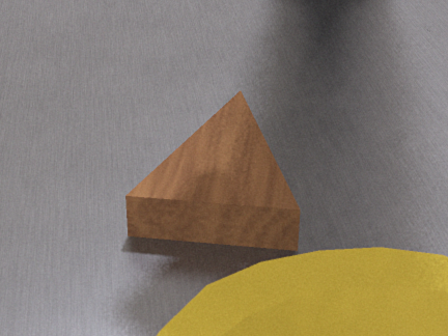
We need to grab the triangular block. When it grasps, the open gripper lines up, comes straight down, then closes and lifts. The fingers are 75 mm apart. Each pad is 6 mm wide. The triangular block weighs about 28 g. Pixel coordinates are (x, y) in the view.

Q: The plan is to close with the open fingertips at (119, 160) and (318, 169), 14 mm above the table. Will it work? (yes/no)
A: yes
